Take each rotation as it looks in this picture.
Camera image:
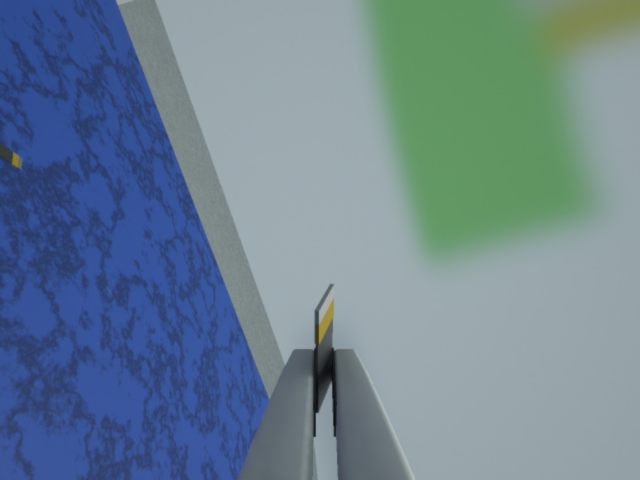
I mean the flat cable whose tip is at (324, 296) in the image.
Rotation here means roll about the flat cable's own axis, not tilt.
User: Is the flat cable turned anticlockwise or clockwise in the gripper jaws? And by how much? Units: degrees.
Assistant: Clockwise, 18 degrees
